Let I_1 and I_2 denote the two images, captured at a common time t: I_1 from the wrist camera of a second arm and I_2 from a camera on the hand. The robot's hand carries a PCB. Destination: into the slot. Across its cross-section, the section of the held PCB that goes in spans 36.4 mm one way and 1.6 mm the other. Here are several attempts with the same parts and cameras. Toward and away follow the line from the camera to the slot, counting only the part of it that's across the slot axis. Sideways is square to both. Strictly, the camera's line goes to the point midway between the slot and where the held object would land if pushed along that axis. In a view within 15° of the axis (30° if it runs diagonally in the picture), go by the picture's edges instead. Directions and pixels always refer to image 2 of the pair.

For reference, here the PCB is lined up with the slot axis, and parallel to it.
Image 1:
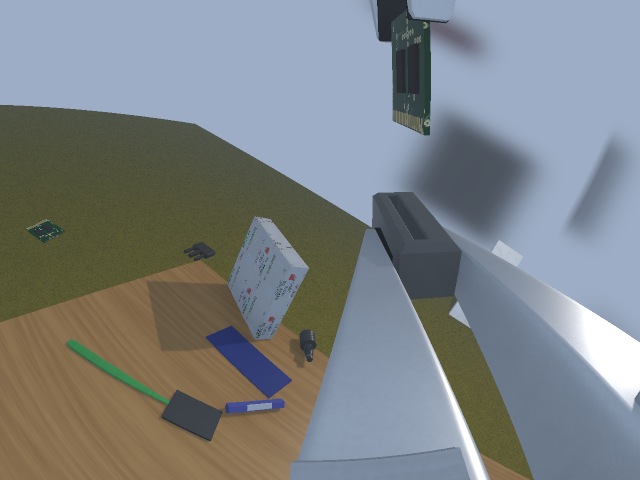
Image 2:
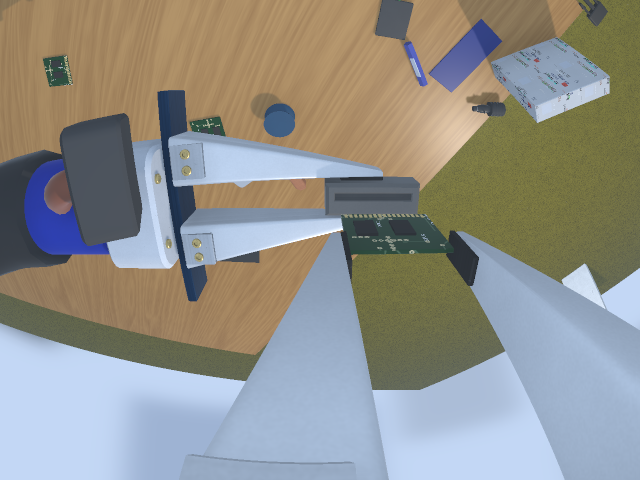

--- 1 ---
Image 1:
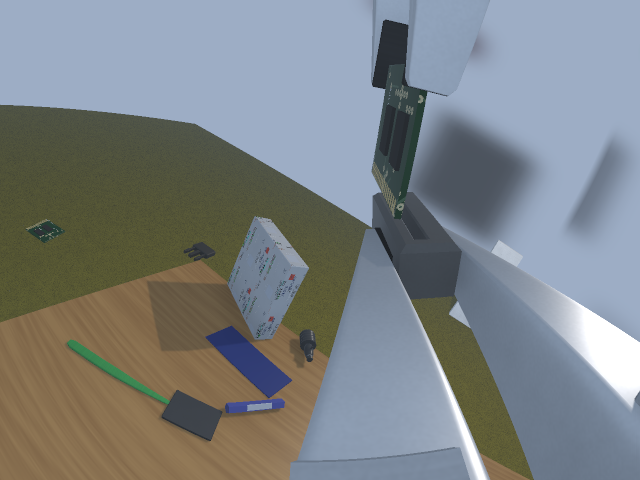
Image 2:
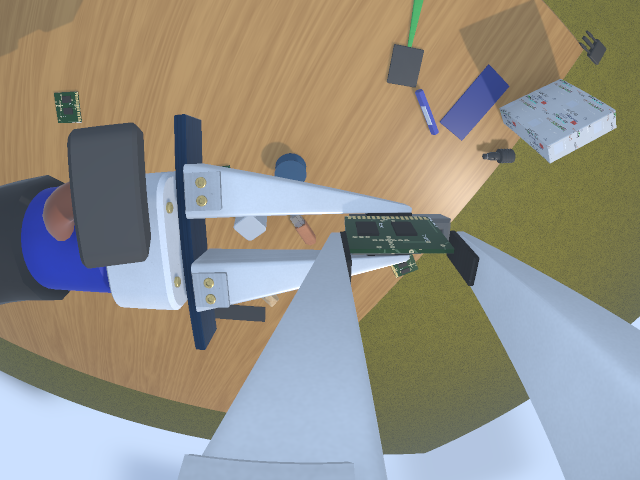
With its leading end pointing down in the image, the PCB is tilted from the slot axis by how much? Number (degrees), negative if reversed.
-9.1

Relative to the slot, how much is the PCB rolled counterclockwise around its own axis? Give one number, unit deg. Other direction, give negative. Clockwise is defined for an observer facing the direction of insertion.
0.0

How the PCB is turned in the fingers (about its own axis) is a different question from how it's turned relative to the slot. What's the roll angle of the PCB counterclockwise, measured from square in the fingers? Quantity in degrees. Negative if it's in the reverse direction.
+0.2

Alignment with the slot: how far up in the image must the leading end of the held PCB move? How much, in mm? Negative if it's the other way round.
-8.9

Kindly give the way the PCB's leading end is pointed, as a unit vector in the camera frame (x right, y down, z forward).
[0.04, -0.37, 0.93]

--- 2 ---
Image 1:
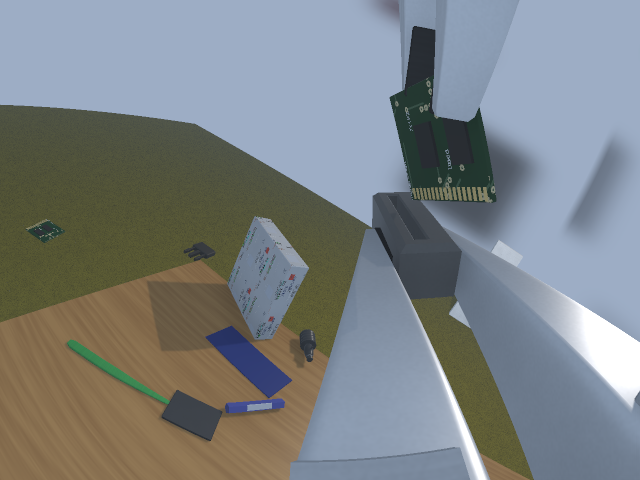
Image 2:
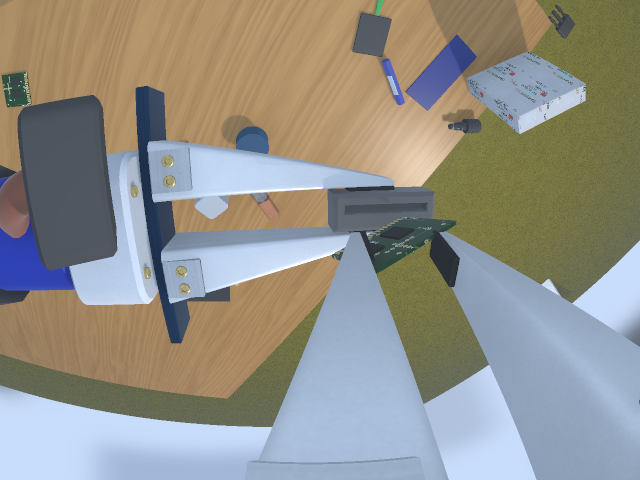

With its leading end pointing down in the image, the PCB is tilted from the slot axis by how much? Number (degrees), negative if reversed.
+11.0

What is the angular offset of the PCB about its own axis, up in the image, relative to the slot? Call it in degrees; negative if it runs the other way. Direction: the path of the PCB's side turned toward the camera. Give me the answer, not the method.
-19.9

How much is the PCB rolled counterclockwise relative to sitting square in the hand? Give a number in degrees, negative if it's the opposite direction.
+23.3

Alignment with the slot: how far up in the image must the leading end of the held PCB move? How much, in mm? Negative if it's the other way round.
+10.2

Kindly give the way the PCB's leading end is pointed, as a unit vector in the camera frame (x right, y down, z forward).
[-0.37, -0.09, 0.93]

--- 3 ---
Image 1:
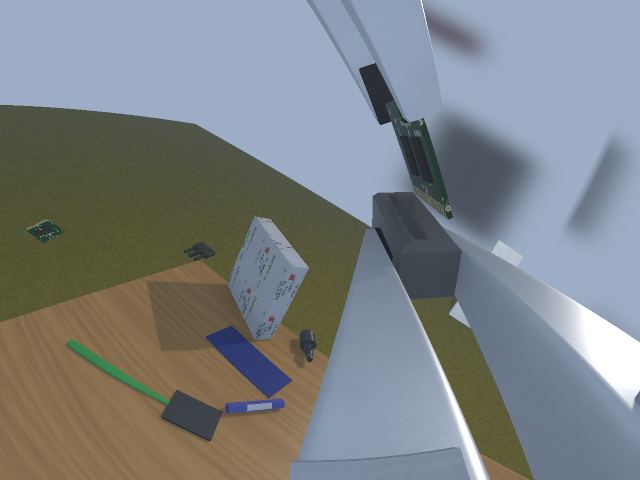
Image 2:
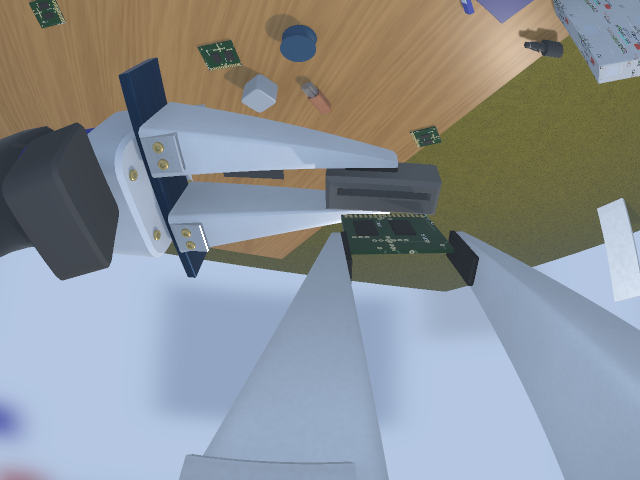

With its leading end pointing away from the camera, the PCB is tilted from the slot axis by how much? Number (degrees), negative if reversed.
+17.7

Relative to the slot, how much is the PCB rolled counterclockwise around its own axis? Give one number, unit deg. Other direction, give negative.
0.0

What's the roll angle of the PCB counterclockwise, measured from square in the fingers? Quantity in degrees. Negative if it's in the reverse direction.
0.0

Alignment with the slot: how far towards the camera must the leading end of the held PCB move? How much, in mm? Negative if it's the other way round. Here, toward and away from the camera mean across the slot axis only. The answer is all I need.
+9.0

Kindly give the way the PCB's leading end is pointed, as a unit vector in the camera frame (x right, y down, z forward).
[-0.01, -0.41, 0.91]

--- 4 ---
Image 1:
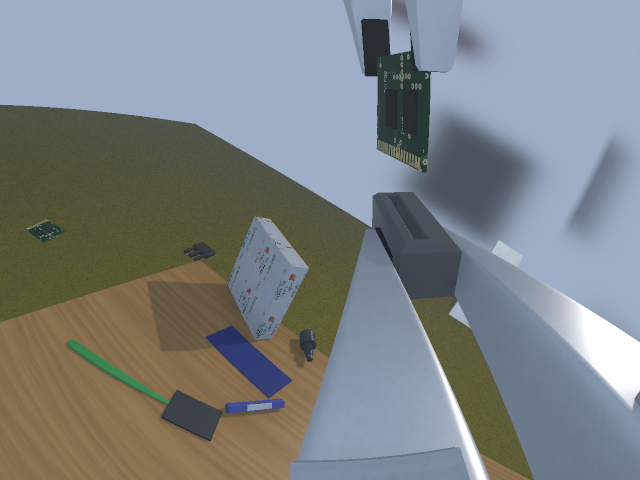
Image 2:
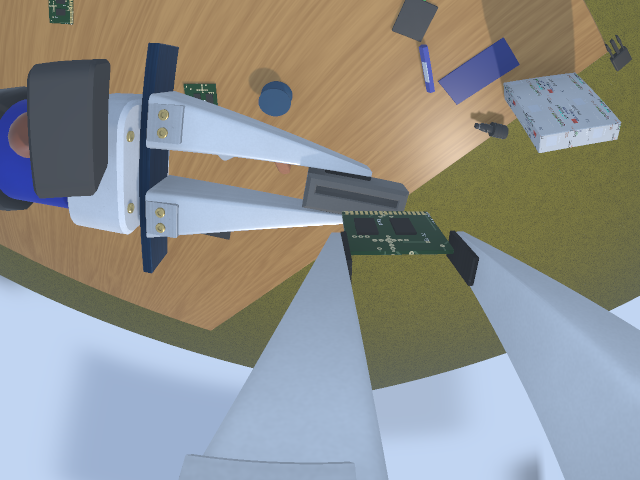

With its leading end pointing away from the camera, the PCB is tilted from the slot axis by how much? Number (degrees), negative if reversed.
-0.6

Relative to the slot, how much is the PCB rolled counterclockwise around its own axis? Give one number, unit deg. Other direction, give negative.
+11.1

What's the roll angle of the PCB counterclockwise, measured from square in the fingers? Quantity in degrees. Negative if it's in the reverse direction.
0.0

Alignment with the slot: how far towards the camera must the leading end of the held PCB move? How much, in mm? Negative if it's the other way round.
+5.5

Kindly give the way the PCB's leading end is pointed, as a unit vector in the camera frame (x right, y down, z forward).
[0.00, -0.45, 0.89]

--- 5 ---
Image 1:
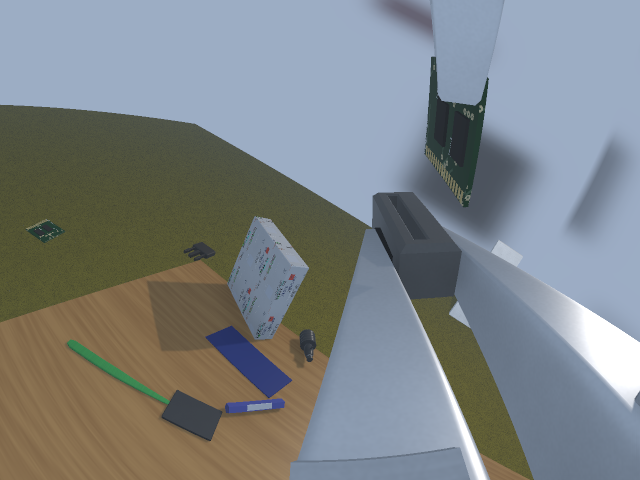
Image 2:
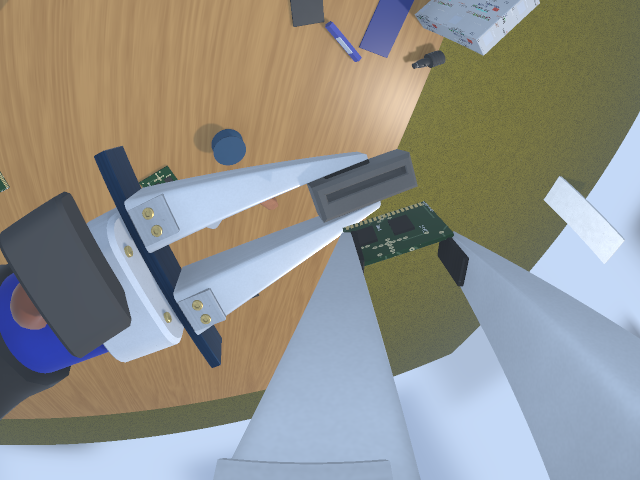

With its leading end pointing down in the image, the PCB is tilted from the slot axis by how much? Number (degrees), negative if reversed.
-3.3

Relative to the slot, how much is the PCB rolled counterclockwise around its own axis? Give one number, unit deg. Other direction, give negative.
+1.0

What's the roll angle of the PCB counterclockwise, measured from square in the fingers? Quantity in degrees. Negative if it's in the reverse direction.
+19.0

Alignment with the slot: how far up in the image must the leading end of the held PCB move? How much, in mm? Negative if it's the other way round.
+11.4

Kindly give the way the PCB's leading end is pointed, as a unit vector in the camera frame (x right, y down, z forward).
[-0.01, -0.41, 0.91]
